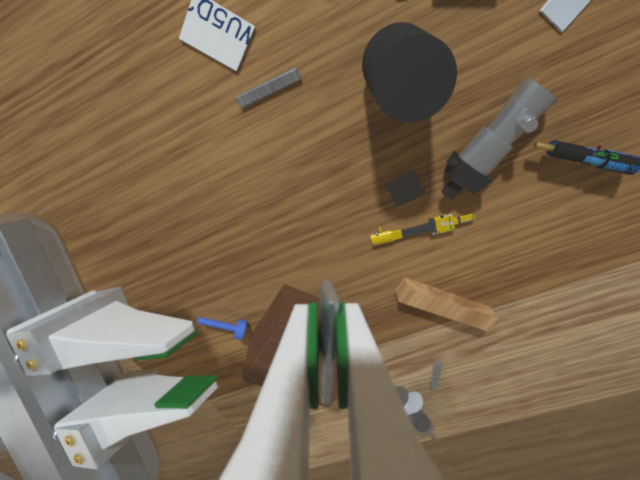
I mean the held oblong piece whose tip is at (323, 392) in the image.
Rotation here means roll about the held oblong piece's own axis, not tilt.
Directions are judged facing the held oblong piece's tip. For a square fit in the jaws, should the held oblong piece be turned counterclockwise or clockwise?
Counterclockwise

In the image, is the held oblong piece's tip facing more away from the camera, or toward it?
Away

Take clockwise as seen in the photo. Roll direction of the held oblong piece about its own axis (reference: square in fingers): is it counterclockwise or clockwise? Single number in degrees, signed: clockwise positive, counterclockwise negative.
-15
